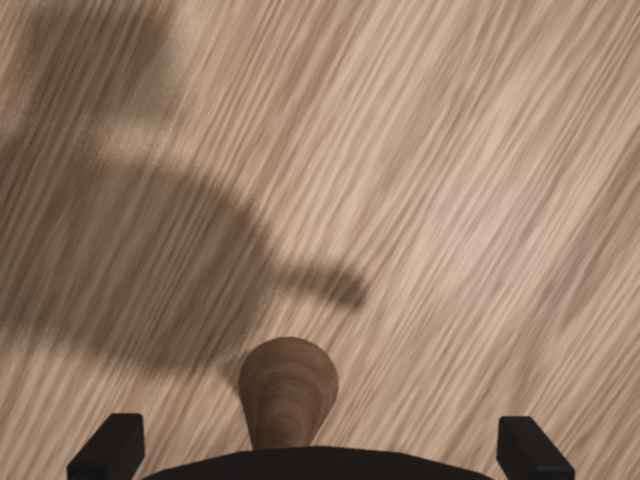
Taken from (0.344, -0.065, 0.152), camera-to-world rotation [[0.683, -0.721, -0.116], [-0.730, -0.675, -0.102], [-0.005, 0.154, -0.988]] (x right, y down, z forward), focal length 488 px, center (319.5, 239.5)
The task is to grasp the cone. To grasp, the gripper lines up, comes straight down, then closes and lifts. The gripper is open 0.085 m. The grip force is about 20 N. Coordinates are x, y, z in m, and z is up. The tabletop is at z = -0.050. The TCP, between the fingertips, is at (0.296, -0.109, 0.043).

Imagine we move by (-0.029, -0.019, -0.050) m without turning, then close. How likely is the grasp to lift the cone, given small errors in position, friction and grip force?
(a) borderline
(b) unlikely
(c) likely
c
